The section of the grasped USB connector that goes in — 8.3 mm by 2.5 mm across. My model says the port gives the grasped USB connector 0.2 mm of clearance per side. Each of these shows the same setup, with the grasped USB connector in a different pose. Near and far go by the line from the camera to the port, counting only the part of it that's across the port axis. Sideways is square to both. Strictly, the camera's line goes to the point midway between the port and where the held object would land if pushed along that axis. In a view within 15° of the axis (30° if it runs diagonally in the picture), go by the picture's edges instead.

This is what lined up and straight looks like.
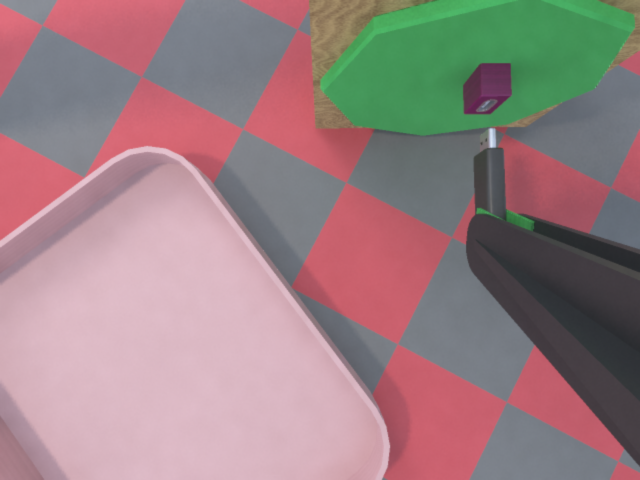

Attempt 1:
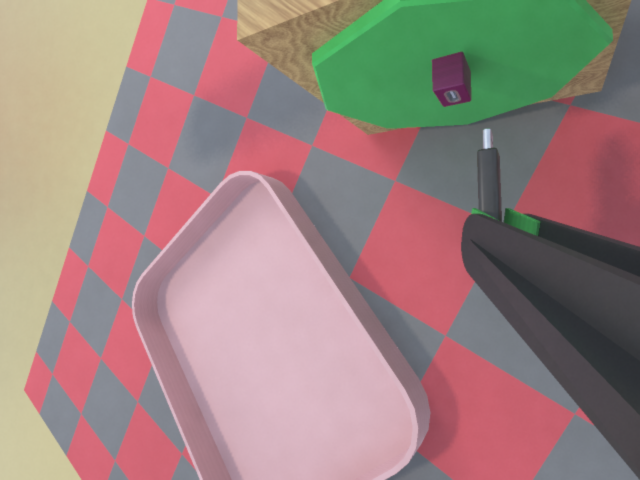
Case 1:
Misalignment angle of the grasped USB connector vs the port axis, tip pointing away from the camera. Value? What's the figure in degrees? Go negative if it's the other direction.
0.0
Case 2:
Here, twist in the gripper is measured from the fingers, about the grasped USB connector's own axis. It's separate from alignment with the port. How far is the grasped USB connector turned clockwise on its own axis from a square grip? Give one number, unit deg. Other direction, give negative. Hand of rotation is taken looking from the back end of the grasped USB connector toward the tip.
-28.8
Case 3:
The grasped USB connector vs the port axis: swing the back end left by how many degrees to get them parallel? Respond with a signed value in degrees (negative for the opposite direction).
0.0
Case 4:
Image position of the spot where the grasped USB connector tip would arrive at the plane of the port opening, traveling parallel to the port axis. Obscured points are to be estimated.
[486, 95]
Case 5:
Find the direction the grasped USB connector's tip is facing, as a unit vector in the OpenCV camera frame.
[-0.01, -1.00, 0.06]

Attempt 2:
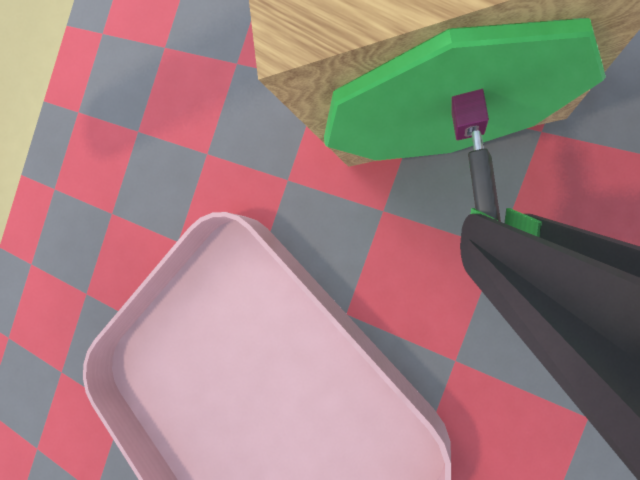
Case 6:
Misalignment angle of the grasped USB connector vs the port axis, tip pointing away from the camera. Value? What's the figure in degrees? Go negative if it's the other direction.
1.7
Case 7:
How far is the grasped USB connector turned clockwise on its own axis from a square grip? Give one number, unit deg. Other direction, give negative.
-30.6
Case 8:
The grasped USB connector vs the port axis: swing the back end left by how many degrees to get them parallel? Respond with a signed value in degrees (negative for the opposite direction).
-1.8
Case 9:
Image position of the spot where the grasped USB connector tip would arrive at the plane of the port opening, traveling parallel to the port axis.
[475, 128]
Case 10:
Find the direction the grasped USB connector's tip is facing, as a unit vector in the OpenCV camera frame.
[-0.09, -0.99, 0.12]

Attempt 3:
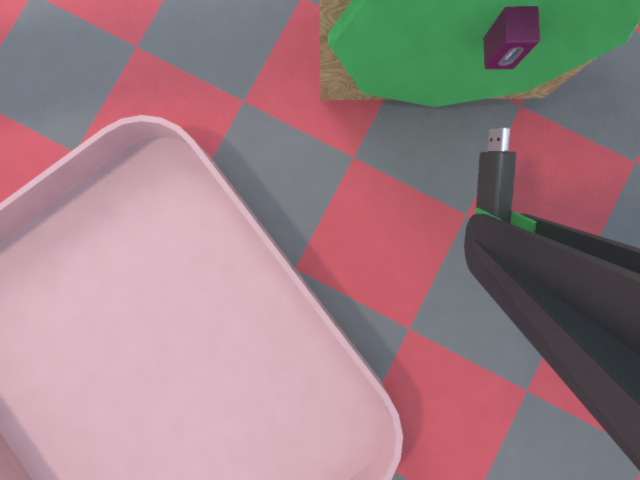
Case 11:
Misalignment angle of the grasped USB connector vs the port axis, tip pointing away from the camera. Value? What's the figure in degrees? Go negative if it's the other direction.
-15.1
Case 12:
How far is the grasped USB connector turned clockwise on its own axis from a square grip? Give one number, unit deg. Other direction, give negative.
10.3
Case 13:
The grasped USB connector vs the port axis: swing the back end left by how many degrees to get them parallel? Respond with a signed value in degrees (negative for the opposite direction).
-6.8
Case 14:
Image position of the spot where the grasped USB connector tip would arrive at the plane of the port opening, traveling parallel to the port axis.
[496, 61]
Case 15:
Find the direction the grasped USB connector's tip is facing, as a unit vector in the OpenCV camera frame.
[-0.02, -0.98, -0.21]

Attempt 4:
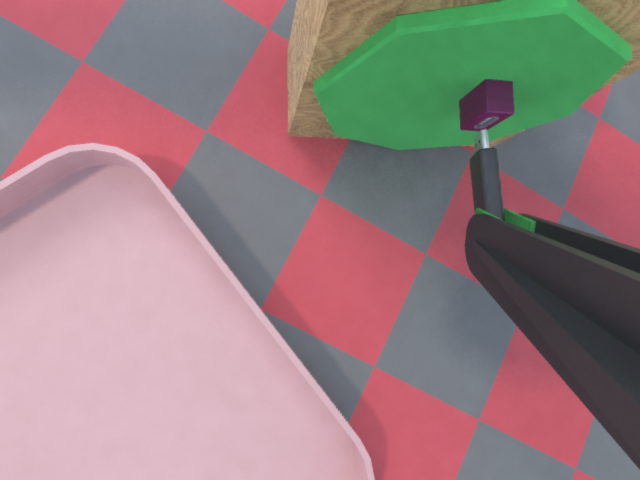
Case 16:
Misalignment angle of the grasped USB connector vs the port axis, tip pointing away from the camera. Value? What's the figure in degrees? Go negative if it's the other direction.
0.3
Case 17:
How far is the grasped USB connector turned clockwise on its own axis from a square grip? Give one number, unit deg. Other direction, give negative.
-4.7
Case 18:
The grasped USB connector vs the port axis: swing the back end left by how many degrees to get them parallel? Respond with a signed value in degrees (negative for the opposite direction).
2.6
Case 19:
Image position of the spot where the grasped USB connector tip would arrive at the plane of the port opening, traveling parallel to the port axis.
[480, 126]
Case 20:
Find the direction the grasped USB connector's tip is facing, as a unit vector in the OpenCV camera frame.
[-0.05, -0.99, 0.12]

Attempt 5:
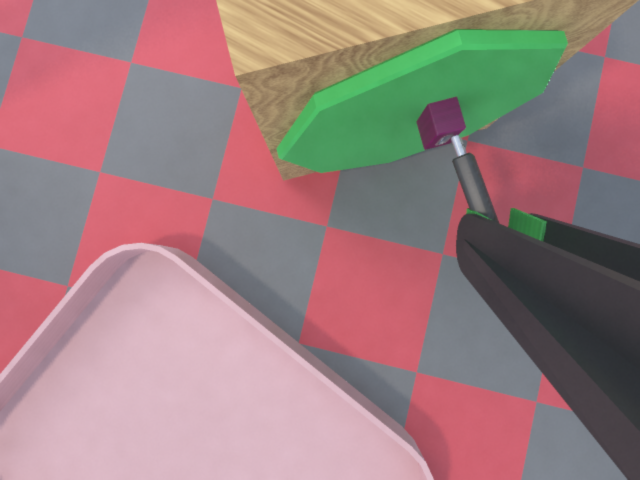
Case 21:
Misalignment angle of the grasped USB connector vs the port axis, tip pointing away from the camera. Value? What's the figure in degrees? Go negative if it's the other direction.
-2.3
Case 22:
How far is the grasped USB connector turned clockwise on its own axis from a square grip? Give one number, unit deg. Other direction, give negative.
-29.6
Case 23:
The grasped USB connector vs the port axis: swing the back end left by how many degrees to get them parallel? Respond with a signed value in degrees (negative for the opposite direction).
3.7
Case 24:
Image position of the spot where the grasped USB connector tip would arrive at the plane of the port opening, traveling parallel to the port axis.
[455, 136]
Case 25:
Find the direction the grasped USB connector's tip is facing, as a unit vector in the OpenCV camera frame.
[-0.32, -0.94, 0.05]
